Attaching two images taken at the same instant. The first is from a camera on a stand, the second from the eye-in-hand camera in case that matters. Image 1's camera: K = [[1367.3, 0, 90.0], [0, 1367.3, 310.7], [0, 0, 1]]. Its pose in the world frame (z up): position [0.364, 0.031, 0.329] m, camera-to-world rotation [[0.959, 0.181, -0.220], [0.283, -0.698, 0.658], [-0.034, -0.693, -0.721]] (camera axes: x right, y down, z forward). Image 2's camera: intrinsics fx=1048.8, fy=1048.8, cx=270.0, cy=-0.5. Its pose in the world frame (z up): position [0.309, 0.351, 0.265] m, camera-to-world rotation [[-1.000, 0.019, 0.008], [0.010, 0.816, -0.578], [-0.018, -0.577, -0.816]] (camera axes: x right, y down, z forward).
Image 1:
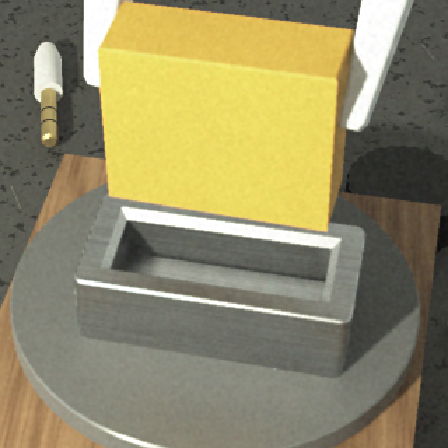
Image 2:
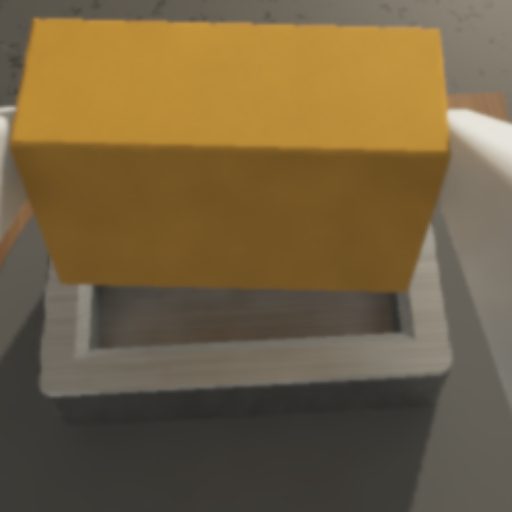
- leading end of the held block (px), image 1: (225, 189)
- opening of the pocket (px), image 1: (221, 253)
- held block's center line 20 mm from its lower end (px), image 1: (225, 126)
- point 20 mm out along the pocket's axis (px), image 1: (224, 195)
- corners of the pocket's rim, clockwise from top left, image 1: (127, 213), (332, 243), (322, 296), (109, 263)
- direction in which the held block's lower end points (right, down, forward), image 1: [0.07, 0.68, 0.73]
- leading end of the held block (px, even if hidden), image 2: (236, 232)
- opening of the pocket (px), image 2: (243, 282)
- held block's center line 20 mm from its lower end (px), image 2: (235, 174)
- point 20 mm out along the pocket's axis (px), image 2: (238, 238)
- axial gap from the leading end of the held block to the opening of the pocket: 22 mm
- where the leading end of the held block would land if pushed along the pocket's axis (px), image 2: (242, 281)
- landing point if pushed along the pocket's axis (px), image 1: (222, 253)
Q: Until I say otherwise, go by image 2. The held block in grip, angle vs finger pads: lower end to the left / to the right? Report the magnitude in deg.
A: 2° left
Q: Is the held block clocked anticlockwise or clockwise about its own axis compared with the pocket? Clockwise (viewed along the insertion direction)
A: clockwise
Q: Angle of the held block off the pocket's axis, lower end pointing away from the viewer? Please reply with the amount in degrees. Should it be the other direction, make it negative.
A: -1
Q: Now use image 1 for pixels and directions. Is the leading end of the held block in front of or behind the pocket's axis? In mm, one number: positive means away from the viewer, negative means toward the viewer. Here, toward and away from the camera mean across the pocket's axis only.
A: 0
